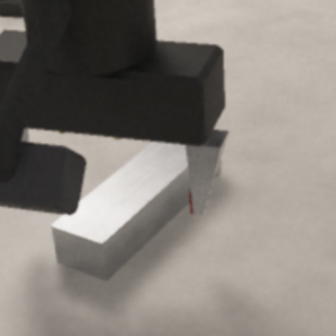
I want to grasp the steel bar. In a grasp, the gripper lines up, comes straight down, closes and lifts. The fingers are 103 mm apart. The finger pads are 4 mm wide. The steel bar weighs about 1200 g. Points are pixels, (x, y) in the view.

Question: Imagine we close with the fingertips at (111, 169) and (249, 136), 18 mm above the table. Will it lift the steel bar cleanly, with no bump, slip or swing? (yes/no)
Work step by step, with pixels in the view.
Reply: Way in: clear.
The fingers overlap it by 11 mm from their tips.
They meet a corner or a slope.
That's too steep for friction to hold.
Answer: no
